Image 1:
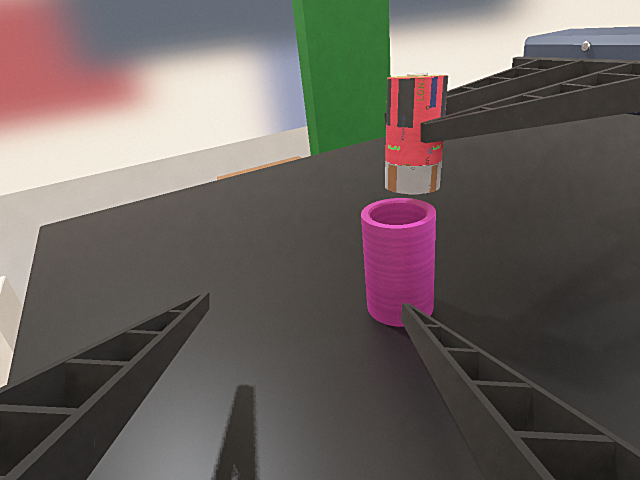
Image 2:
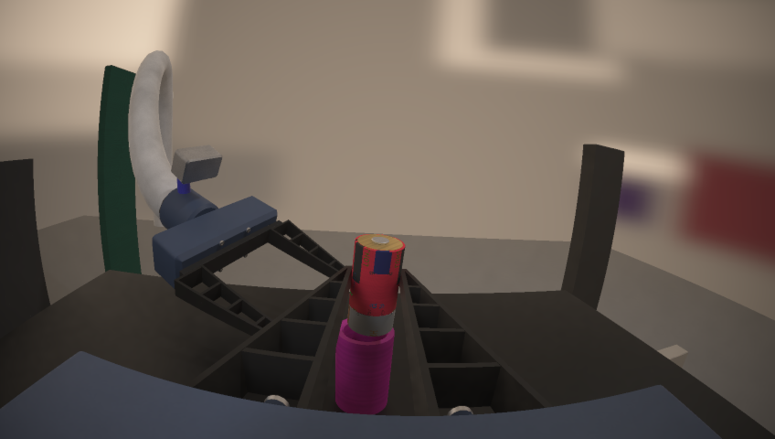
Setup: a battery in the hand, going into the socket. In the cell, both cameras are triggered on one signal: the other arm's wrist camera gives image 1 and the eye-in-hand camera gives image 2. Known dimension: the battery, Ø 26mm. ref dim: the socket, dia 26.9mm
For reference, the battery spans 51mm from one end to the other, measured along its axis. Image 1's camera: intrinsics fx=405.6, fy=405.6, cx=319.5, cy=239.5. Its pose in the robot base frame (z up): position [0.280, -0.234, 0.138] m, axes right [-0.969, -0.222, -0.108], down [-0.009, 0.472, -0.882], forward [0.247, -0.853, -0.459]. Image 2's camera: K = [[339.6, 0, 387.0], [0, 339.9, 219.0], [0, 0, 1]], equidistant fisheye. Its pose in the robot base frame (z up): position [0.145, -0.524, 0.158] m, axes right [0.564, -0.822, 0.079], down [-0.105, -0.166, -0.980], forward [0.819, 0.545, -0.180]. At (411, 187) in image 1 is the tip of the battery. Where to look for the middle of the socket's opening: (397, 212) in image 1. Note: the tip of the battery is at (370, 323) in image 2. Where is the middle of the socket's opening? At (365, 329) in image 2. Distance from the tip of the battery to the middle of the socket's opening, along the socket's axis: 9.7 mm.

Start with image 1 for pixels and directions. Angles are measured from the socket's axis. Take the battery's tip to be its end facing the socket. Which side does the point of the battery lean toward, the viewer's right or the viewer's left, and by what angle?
The viewer's left, 3°
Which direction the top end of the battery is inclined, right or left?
It is inclined to the right.
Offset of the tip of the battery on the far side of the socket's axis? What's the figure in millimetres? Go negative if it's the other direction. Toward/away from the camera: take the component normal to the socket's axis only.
7.4
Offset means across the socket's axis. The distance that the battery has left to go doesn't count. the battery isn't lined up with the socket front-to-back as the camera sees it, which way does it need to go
forward, toward the camera
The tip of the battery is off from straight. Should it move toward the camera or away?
away
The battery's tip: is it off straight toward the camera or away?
Toward, by 5°.
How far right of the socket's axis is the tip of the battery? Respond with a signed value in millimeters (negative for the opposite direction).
6.8
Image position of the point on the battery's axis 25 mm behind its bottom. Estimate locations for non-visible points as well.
(414, 134)
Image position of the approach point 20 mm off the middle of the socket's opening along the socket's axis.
(396, 172)
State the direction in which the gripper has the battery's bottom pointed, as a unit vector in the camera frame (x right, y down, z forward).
[0.04, 0.92, 0.39]
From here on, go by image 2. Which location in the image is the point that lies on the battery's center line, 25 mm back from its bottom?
(374, 285)
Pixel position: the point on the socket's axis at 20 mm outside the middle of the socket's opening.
(367, 300)
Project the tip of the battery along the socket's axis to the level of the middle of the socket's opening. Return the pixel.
(369, 338)
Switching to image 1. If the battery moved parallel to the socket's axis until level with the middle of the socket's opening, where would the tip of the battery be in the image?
(411, 205)
